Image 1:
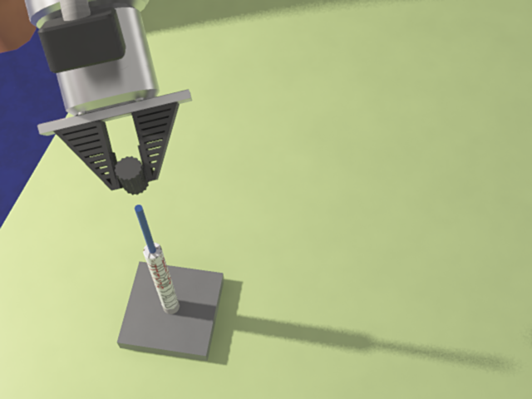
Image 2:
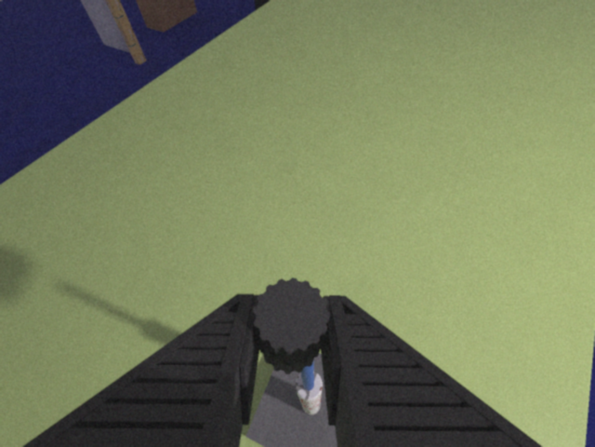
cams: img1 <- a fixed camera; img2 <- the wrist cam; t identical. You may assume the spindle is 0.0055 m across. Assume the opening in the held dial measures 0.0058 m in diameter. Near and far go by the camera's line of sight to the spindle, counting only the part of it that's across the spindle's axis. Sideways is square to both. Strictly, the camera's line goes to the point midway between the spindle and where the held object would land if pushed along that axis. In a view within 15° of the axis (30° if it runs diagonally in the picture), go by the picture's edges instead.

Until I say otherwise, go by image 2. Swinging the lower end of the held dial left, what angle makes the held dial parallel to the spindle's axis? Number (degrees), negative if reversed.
-5
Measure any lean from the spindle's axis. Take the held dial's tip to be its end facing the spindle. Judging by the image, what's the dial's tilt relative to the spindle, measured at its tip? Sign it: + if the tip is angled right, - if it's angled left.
-5°
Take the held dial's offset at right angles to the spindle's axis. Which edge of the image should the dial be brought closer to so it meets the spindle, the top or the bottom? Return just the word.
top
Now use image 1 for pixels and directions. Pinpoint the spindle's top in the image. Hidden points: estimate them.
(138, 207)
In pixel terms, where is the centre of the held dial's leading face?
(136, 183)
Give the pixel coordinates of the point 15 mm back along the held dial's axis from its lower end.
(130, 171)
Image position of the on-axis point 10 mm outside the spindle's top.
(135, 200)
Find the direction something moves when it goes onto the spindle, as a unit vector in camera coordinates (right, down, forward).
[0.01, 0.52, 0.86]
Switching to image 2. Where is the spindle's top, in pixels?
(305, 357)
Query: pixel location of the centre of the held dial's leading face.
(290, 340)
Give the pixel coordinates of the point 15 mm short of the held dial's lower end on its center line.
(291, 320)
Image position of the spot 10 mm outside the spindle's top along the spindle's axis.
(304, 351)
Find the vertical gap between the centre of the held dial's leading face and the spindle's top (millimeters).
26.7 mm
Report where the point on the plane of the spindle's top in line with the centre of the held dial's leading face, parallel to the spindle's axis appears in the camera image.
(295, 361)
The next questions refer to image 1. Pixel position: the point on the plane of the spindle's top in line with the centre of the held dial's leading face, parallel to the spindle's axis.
(143, 205)
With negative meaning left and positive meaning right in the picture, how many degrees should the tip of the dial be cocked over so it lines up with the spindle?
-5°
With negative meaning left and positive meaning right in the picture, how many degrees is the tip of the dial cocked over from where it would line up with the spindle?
5°
